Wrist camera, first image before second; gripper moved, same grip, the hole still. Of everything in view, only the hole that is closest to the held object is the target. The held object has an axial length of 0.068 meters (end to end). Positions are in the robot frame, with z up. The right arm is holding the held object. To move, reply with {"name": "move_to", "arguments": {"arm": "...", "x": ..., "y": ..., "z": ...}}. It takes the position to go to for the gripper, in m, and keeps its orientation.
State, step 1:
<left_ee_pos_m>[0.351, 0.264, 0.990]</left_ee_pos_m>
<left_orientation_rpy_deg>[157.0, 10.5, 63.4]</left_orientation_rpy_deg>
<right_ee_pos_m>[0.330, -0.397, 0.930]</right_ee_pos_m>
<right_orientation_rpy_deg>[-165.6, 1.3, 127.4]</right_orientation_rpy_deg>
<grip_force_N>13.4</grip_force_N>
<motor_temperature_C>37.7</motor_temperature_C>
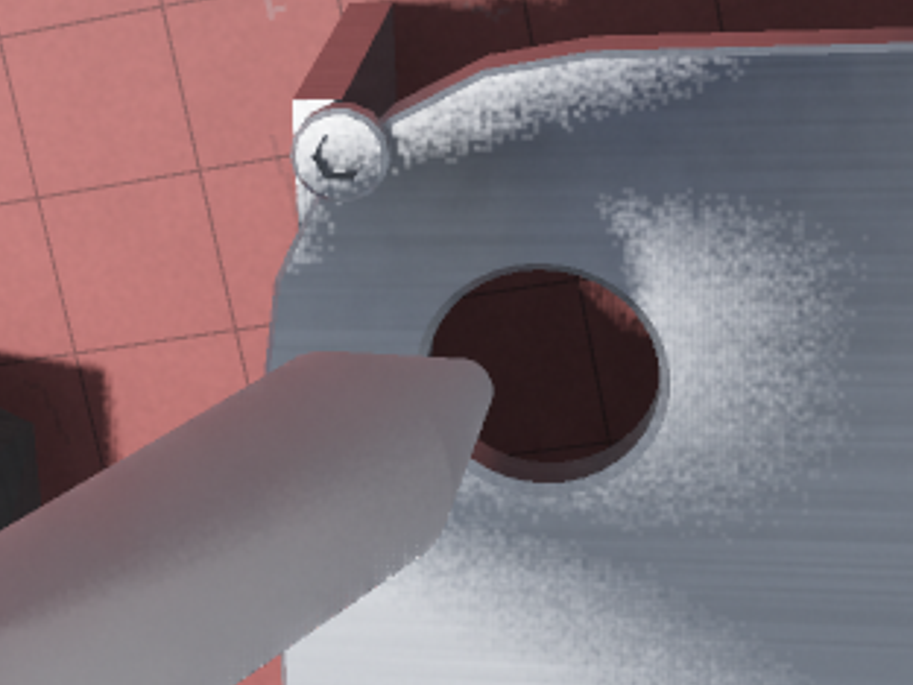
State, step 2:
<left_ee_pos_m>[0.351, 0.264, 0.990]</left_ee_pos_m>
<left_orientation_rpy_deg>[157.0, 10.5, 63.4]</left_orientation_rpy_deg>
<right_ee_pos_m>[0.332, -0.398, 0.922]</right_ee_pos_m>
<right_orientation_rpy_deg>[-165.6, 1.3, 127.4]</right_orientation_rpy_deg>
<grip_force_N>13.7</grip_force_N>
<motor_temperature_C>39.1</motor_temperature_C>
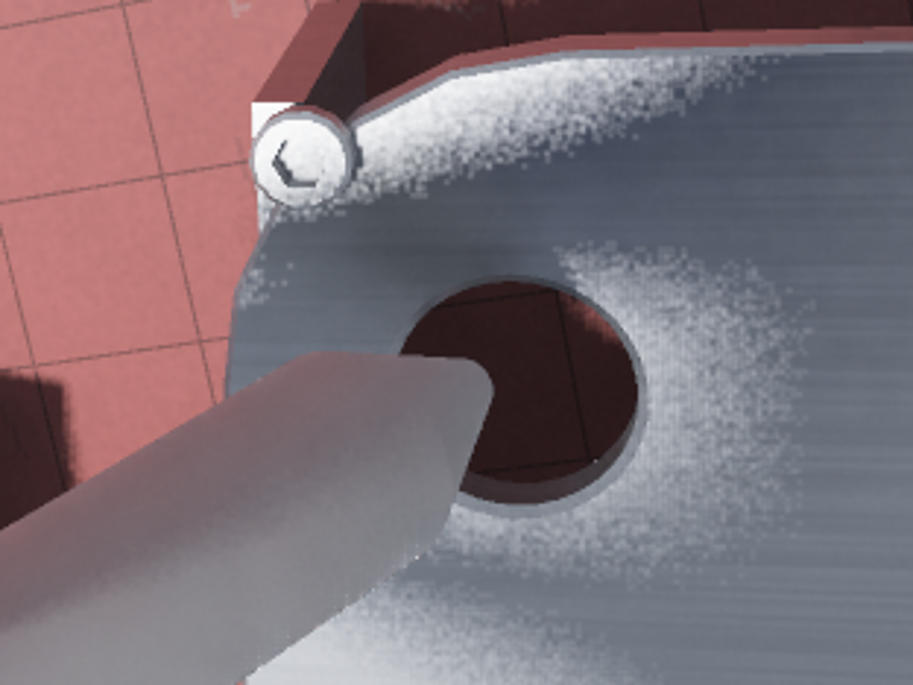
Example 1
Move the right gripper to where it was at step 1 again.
{"name": "move_to", "arguments": {"arm": "right", "x": 0.330, "y": -0.397, "z": 0.930}}
